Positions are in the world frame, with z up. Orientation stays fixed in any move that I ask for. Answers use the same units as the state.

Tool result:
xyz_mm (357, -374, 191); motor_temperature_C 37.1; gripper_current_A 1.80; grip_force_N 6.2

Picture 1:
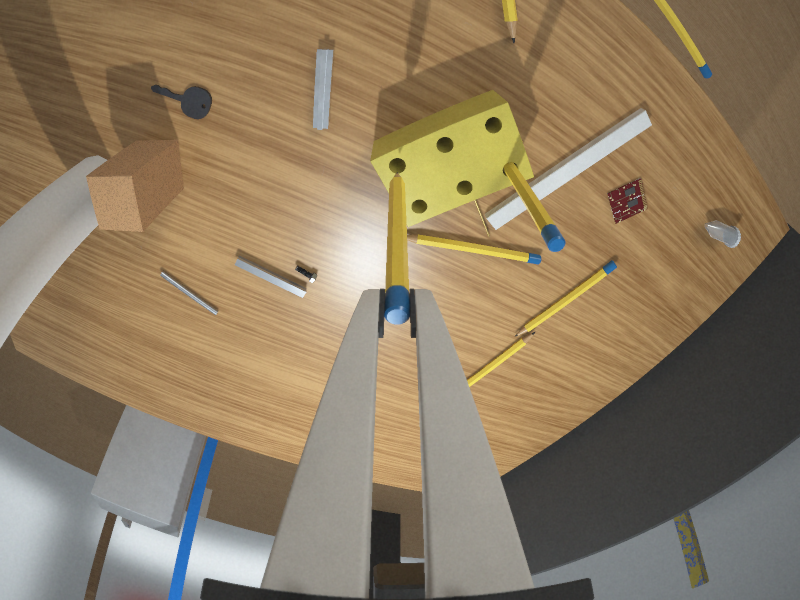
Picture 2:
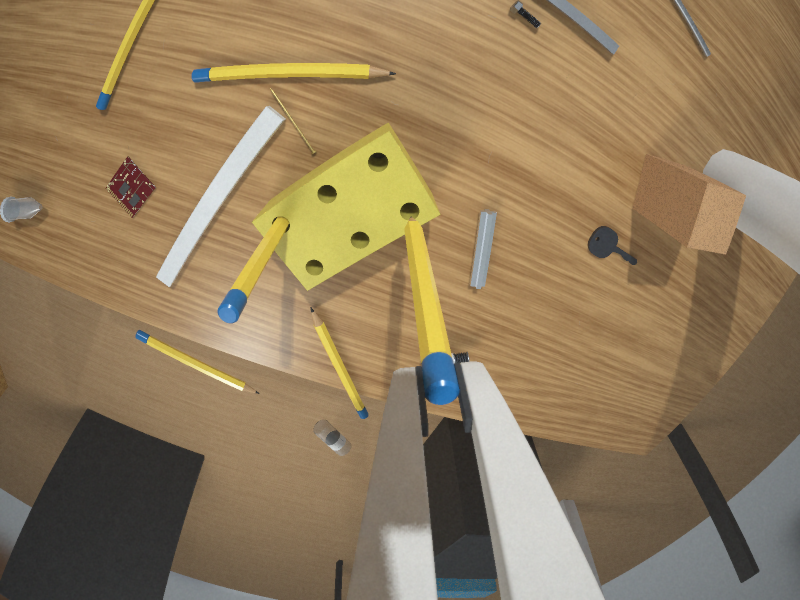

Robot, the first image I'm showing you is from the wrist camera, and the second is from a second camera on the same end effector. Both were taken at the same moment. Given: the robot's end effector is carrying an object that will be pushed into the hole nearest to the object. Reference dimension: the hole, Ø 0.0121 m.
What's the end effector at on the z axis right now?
191 mm
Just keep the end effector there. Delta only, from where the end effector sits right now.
(0, 0, 0)
